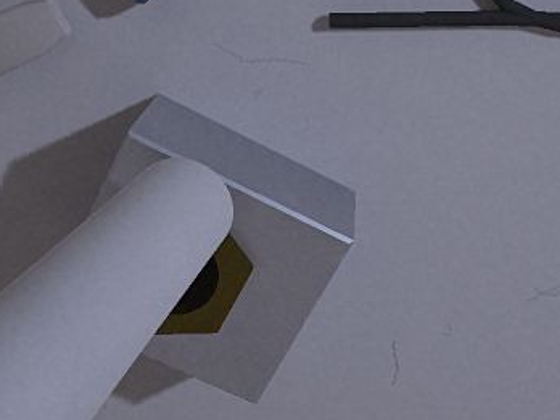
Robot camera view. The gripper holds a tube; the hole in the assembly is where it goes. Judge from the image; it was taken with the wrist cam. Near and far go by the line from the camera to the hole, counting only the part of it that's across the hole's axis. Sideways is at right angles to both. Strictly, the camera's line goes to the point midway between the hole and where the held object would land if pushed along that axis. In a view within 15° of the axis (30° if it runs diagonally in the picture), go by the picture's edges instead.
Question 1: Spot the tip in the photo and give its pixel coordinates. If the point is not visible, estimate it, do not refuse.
(182, 206)
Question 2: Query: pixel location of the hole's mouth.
(170, 272)
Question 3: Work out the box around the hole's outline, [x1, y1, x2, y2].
[121, 229, 218, 314]
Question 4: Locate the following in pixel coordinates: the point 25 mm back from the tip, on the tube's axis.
(129, 264)
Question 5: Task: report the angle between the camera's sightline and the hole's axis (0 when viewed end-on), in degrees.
31
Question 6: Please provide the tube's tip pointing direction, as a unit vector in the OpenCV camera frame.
[0.14, -0.31, 0.94]
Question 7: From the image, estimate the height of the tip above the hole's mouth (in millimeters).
12
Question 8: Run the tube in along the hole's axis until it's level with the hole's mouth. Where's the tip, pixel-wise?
(195, 181)
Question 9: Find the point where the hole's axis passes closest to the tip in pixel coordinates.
(156, 303)
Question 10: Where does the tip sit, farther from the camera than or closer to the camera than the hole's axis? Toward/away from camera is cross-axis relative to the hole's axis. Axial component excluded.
Closer
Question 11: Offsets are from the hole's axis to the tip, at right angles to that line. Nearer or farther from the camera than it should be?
nearer
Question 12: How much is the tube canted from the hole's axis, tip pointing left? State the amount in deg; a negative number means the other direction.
-8
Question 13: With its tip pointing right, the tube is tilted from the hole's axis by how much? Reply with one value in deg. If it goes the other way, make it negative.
+8
